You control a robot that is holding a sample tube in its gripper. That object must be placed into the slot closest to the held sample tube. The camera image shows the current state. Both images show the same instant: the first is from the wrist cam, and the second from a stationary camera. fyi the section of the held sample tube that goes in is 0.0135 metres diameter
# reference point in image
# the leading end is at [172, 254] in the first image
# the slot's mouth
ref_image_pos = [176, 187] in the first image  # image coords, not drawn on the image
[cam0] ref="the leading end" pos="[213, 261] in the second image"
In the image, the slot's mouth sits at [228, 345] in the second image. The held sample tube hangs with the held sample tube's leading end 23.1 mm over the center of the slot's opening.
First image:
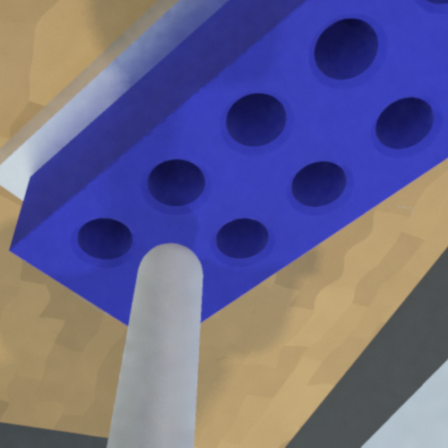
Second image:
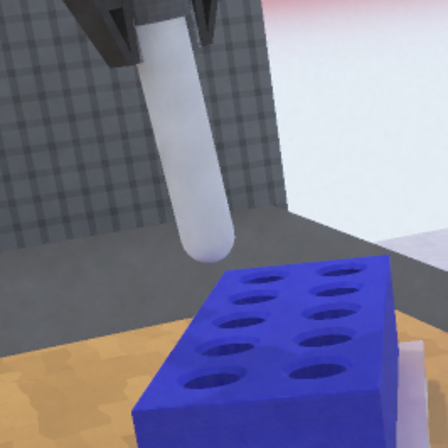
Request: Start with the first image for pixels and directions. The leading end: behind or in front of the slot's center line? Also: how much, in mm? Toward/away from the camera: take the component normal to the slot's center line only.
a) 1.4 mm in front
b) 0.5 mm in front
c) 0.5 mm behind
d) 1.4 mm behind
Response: d

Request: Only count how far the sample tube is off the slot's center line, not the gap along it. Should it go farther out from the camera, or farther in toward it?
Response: Farther in toward the camera, 1.4 mm.

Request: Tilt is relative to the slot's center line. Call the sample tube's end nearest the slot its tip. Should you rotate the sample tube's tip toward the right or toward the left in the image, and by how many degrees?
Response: Toward the left, 5.6°

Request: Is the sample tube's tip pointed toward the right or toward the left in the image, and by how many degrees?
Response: Toward the right, 5.6°

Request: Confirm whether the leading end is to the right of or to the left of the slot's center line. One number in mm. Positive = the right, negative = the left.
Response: -1.5

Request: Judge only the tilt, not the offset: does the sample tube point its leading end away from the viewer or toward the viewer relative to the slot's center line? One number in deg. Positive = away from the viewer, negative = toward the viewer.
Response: +0.4

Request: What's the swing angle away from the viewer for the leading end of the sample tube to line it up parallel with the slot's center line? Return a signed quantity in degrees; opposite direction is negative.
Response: -0.4

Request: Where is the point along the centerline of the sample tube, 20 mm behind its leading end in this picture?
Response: [164, 324]

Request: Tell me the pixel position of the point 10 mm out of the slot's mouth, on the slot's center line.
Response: [177, 212]

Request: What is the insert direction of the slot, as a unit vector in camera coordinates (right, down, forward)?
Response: [-0.10, -0.61, 0.79]

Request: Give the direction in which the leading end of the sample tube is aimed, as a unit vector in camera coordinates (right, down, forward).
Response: [0.00, -0.60, 0.80]

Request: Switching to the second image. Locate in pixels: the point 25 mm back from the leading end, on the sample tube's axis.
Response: [190, 163]

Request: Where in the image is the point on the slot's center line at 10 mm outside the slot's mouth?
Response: [222, 308]

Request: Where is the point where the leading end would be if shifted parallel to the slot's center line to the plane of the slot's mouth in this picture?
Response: [227, 347]

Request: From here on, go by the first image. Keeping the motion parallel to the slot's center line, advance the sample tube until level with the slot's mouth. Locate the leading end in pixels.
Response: [170, 191]
